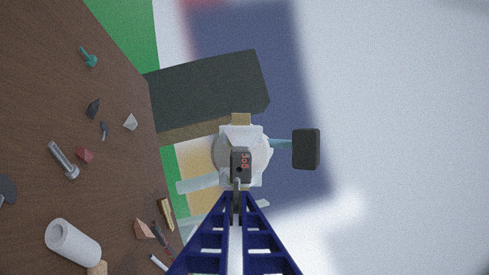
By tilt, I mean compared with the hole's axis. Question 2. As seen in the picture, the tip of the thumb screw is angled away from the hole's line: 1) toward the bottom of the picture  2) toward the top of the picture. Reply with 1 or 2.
2
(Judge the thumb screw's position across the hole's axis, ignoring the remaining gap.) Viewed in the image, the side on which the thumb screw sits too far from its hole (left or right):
Left
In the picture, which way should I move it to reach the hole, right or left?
right
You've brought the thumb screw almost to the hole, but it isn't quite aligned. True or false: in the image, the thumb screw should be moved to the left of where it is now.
False
